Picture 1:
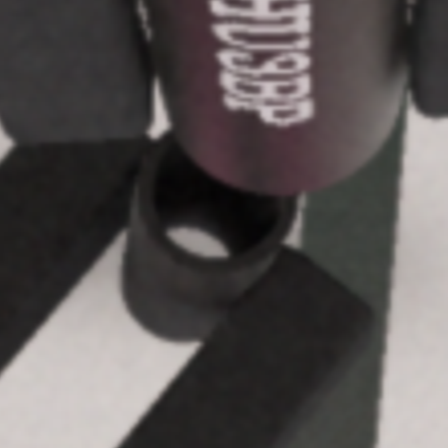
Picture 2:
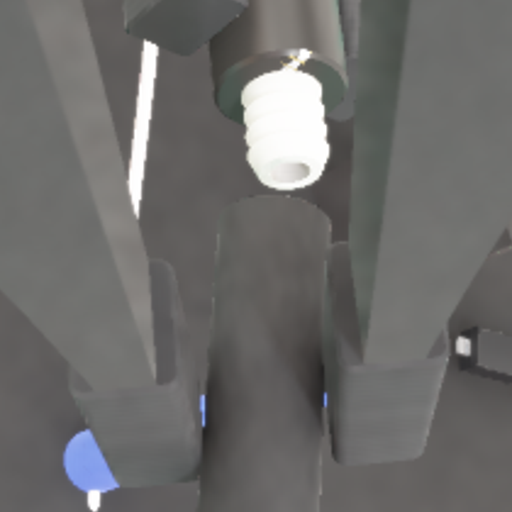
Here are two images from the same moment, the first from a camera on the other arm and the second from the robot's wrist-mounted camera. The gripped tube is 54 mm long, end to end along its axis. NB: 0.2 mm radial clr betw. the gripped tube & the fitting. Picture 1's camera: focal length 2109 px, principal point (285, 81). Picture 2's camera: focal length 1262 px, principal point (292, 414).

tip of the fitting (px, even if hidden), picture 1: (284, 126)
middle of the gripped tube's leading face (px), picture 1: (218, 191)
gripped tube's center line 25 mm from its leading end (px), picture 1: (200, 237)
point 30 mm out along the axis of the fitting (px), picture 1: (290, 220)
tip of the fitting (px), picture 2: (290, 172)
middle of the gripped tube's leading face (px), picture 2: (275, 221)
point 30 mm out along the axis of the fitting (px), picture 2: (314, 381)
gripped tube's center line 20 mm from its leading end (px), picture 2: (266, 368)
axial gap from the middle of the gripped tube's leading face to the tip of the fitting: 10 mm
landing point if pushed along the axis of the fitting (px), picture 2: (267, 151)
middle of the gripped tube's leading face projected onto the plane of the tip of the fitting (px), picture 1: (212, 158)
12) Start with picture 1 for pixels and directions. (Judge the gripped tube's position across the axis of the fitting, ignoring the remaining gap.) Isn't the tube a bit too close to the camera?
Yes
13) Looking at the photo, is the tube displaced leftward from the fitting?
Yes
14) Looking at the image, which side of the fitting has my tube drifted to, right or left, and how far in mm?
Left, 6 mm
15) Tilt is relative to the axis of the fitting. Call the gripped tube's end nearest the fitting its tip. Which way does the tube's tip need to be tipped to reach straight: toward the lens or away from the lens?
Away from the lens, by 6°.
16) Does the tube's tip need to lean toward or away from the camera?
It needs to lean away from the camera.
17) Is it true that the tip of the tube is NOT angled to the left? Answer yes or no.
yes
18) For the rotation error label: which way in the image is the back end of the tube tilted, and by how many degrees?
Left, 6°
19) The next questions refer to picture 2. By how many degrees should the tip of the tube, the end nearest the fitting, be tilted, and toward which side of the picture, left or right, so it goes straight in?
8° to the left
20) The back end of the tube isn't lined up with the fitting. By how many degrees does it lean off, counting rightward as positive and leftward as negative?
-8°
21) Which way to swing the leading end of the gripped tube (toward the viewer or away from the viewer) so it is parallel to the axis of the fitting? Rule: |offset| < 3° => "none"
none
